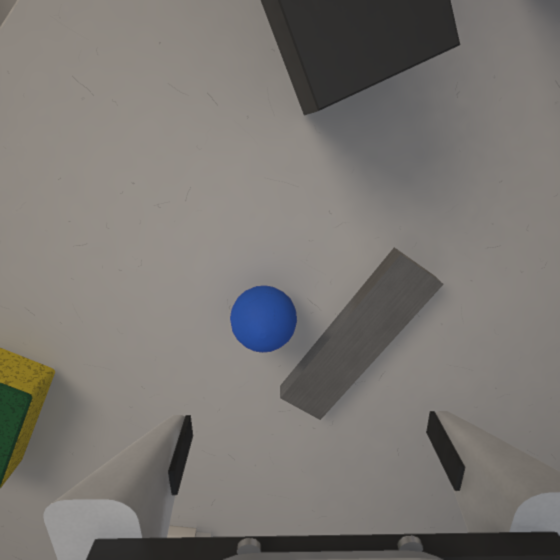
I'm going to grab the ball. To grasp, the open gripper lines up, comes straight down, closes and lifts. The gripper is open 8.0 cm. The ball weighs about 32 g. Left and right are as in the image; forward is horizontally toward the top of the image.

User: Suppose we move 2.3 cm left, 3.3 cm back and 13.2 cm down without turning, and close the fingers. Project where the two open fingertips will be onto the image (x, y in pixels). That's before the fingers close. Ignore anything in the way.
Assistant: [201, 323] and [317, 321]

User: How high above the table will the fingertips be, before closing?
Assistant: 2.7 cm

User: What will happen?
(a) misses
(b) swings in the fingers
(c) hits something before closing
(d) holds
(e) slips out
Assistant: d
